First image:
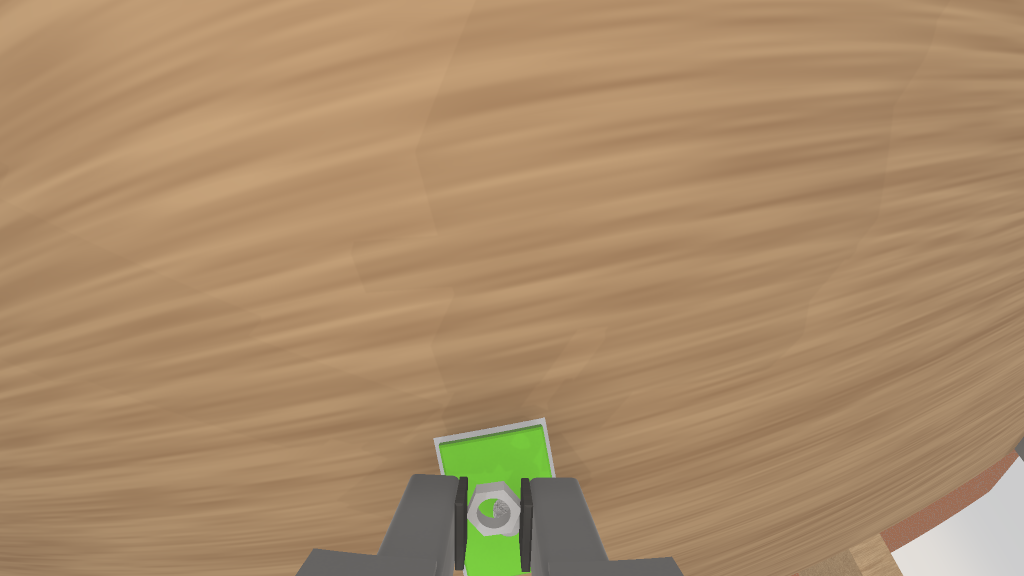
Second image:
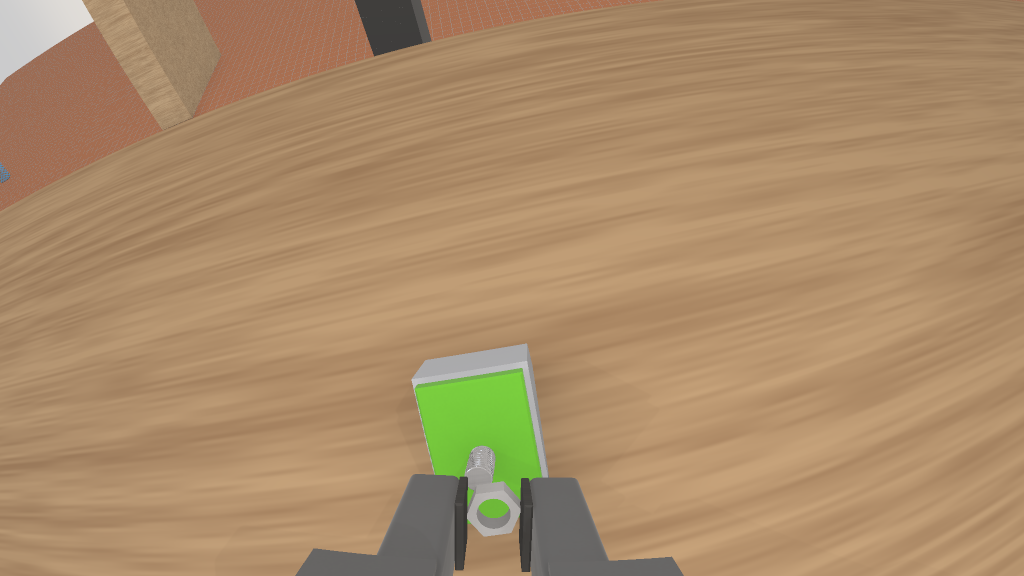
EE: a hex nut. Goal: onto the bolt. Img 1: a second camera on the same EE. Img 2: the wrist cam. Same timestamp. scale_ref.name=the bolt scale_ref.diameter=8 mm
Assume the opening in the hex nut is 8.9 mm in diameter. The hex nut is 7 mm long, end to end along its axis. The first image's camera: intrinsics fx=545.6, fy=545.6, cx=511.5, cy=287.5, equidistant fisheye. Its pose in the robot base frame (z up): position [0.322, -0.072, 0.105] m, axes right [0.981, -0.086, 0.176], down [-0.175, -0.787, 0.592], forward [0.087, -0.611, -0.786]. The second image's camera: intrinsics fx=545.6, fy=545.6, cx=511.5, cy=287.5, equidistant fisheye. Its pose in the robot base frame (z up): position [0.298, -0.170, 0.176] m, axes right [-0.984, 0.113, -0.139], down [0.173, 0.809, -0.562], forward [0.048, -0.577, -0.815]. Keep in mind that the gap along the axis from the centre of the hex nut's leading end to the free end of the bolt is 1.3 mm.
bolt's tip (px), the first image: (509, 524)
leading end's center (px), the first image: (493, 503)
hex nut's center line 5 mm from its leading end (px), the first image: (493, 510)
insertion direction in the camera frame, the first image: [-0.07, 0.08, 0.99]
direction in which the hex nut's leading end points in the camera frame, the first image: [-0.02, -0.02, 1.00]
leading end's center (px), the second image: (493, 503)
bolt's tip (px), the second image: (478, 479)
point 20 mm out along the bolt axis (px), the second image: (471, 516)
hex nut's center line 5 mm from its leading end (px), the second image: (493, 511)
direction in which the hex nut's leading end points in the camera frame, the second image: [-0.02, -0.02, 1.00]
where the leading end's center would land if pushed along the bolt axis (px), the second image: (494, 501)
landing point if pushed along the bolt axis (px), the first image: (493, 502)

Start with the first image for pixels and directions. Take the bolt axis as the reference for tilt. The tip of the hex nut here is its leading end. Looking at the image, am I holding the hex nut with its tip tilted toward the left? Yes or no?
No

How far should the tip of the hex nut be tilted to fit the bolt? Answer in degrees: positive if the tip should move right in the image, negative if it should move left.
-3.7°

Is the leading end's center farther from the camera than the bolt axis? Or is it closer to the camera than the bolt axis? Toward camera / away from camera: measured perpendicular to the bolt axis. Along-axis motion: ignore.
closer

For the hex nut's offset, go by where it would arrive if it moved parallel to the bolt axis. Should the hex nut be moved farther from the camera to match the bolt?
Yes

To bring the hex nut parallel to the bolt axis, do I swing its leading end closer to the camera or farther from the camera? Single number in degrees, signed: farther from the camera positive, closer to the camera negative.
+5.3

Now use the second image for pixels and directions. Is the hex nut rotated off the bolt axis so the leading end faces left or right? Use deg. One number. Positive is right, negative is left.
-2.0

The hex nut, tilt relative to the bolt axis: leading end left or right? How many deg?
left, 2.0 degrees

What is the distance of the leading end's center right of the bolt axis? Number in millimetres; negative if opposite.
+5.2

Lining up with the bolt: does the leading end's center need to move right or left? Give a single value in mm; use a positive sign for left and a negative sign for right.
+5.2
